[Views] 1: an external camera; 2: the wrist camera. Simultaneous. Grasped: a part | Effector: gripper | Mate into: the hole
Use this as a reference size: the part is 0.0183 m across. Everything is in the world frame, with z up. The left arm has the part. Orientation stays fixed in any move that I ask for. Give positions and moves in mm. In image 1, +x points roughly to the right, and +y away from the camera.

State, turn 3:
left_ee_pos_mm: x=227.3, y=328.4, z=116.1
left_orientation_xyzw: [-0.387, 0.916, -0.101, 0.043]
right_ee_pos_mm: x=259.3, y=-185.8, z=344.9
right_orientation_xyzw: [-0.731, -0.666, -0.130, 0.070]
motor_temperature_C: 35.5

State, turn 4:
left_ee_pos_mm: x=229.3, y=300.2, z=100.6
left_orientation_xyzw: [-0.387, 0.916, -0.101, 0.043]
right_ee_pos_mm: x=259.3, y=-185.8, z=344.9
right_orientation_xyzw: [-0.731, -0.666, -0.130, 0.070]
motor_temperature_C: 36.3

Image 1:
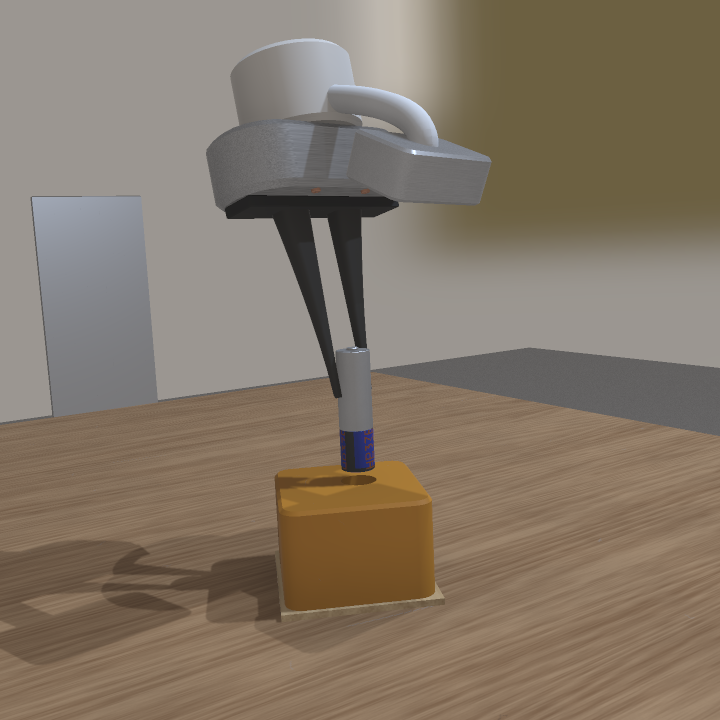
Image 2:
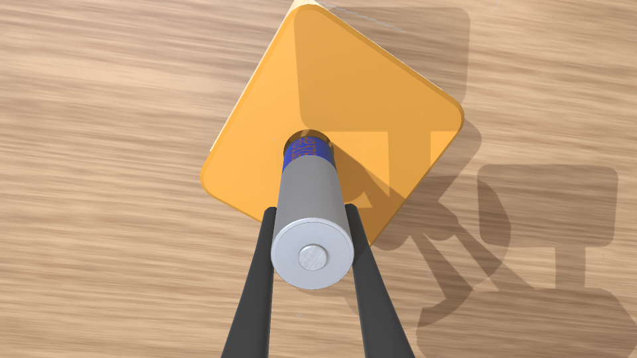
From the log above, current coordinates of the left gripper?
x=229.3, y=300.2, z=100.6
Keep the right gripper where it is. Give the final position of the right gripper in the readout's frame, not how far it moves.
x=259.3, y=-185.8, z=344.9
